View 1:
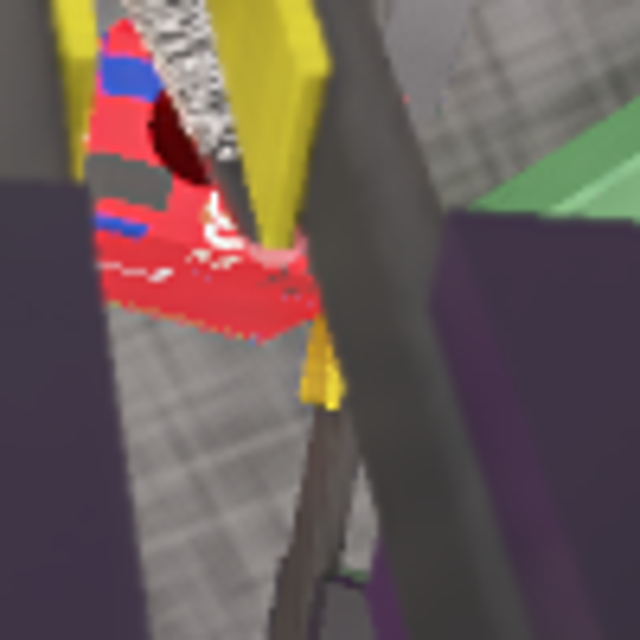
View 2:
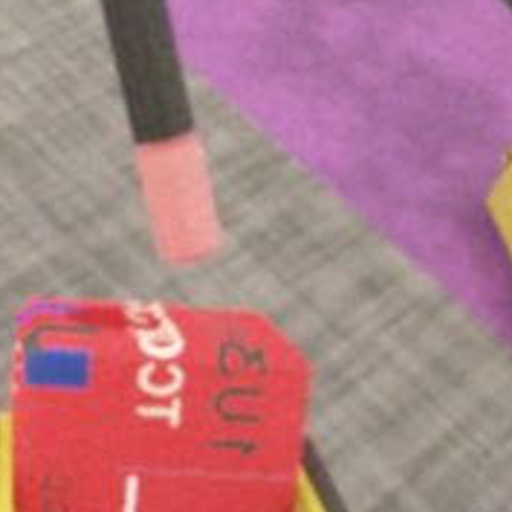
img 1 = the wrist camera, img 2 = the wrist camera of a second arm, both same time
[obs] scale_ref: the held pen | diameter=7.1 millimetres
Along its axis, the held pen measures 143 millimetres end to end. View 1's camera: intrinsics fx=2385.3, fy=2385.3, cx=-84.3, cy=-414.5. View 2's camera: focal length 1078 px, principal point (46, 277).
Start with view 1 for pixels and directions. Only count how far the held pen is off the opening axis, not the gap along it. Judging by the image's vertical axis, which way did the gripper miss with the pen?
Down

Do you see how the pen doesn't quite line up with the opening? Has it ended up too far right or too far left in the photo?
It's ended up too far right.

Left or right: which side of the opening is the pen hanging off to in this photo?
right

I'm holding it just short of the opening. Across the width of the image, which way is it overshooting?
To the right.

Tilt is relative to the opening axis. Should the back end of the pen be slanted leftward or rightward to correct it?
It should be slanted rightward.

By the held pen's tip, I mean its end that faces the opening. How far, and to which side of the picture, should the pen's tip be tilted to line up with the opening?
20° to the left

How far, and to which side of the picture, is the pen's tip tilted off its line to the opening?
20° to the right
